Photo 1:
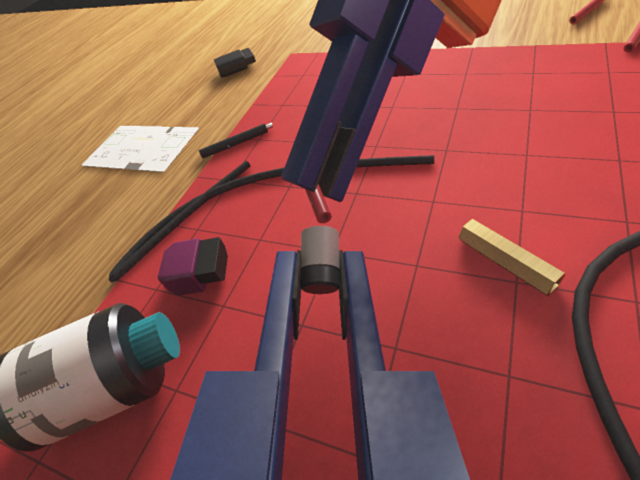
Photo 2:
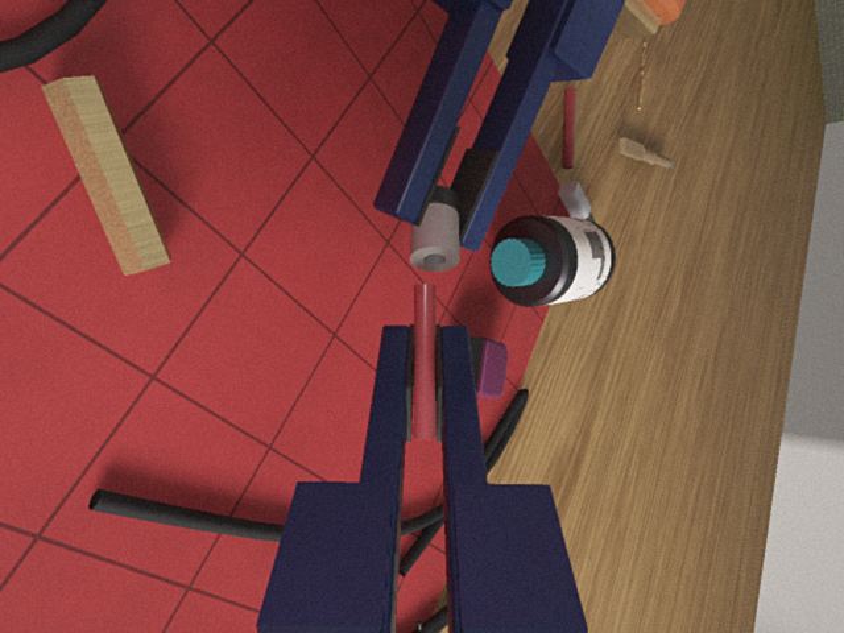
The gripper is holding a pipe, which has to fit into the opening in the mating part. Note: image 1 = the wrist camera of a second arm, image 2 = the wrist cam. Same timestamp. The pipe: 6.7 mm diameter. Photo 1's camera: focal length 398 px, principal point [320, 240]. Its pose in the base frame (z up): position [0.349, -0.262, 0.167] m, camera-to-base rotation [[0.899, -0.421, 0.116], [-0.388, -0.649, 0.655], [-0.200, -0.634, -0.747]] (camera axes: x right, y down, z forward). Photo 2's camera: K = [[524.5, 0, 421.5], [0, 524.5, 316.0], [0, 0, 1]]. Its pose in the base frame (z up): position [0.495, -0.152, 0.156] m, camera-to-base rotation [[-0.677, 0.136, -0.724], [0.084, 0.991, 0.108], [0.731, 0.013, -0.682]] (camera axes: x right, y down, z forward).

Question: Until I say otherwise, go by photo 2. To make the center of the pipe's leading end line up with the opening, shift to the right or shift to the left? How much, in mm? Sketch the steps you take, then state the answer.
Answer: Tip at [425, 284], opening at [434, 259]
Gap along the axis ≈ 8.6 mm
Pushed straight in, it lands at [425, 260]
Its miss has a component of 9.4 px to the left
Scale that way ≈ 3.14 px/mm
Offset = 9.4 / 3.14 = 3.0 mm
Answer: right, 3.0 mm
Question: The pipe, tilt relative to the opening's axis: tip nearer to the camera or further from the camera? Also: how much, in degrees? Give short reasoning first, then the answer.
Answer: If it were straight, the pipe would be seen about 62° from end-on
It's seen about 87° from end-on
Its tail end leans 87 - 62 = 25° further from the camera, so its tip points nearer to the camera
Answer: nearer, 25°
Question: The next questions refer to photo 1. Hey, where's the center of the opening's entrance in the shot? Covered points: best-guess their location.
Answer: [319, 233]
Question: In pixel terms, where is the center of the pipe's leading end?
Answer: [324, 217]
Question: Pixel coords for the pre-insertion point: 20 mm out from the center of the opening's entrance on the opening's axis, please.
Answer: [319, 192]
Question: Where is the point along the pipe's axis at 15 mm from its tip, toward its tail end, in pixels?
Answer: [315, 196]
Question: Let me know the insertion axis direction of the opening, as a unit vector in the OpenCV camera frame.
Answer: [0.00, 0.92, -0.40]
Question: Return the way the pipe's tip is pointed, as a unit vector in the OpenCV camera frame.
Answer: [0.26, 0.70, -0.66]
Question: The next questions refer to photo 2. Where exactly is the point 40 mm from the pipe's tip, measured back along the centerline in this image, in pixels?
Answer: [424, 412]
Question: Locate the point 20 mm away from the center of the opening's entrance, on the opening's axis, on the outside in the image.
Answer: [434, 317]
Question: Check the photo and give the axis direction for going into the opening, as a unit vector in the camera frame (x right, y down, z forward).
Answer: [0.01, -0.91, 0.41]
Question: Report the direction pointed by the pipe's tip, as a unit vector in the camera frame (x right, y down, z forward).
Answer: [0.00, -1.00, -0.01]
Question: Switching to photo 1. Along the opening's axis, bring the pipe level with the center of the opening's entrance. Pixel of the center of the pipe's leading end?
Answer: [324, 236]
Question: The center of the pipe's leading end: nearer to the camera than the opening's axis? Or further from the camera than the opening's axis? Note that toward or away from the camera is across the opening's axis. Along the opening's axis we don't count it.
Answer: further
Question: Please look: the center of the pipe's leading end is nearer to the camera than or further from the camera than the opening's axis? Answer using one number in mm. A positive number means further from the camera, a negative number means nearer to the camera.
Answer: +2.5
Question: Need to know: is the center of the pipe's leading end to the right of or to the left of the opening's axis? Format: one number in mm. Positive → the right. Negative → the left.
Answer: +1.9
